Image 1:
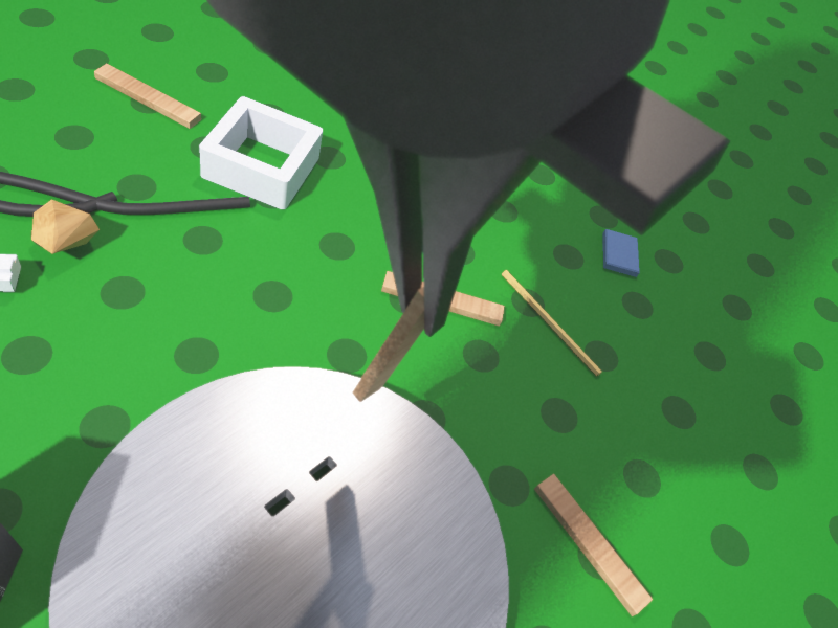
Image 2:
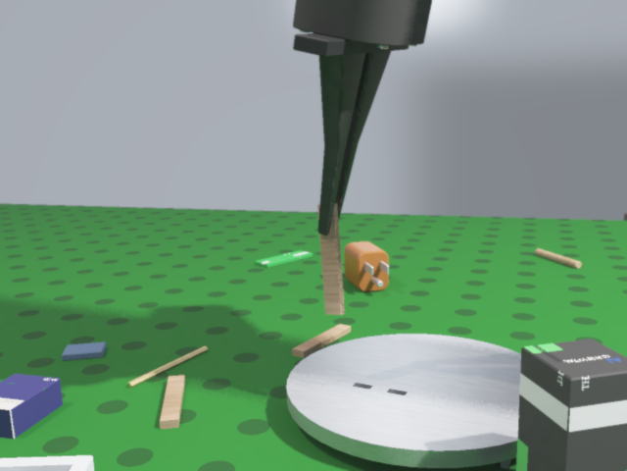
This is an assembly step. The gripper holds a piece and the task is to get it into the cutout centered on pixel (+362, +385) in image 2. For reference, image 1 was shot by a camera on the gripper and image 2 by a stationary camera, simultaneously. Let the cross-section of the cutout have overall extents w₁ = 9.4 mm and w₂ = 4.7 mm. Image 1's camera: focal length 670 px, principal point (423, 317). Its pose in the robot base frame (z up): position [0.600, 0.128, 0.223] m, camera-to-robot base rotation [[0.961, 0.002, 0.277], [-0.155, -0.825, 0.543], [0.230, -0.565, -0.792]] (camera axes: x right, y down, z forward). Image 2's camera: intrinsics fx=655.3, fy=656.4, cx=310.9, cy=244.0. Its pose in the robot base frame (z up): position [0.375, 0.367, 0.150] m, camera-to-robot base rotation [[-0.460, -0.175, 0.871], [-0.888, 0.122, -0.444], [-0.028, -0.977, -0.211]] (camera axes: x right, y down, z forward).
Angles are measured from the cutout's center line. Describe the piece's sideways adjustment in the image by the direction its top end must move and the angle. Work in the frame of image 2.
Right, 3°

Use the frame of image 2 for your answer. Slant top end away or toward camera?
toward

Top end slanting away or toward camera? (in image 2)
away

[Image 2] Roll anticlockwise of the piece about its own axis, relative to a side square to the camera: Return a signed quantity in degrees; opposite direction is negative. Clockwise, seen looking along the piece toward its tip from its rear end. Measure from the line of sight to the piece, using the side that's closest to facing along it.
-27

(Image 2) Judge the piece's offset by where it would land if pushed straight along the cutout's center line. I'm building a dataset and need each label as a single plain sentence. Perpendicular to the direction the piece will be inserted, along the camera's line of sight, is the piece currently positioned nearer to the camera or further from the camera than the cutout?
It is positioned further from the camera.

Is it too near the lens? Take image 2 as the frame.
No
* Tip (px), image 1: (366, 390)
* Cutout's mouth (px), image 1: (323, 468)
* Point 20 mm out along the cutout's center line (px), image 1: (330, 443)
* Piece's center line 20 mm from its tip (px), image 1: (389, 357)
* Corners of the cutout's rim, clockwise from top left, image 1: (307, 471), (329, 454), (338, 465), (316, 482)
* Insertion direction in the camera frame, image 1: [-0.23, 0.57, 0.79]
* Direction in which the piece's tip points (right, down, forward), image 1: [-0.37, 0.54, 0.76]
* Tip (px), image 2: (335, 313)
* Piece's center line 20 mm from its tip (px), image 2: (332, 272)
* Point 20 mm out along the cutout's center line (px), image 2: (362, 347)
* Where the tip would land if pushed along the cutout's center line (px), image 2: (336, 383)
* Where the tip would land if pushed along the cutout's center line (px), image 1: (349, 441)

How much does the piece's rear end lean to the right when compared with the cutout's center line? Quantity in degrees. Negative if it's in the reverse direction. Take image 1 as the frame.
9
